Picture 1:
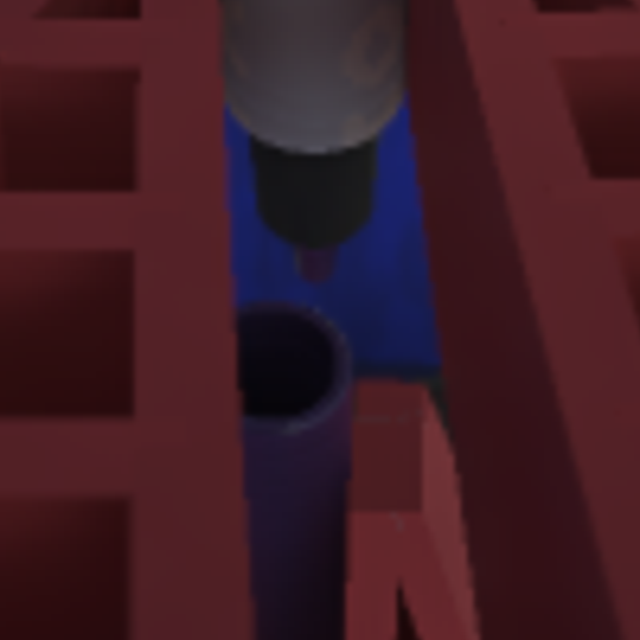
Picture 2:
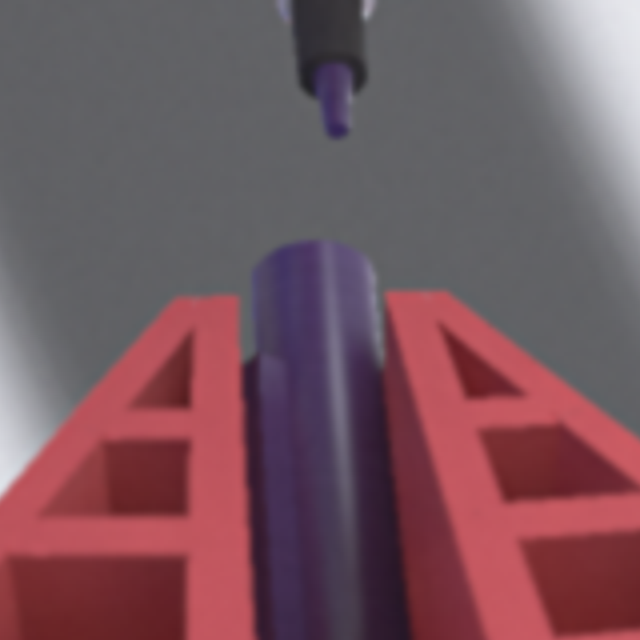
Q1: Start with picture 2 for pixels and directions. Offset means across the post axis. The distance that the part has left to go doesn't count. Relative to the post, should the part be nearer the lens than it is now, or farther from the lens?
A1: Nearer
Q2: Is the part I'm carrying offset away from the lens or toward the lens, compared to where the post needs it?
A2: It's offset away from the lens.
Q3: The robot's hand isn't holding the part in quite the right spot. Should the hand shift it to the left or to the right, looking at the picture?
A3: It should shift it to the right.
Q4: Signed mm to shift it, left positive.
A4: -3.0 mm
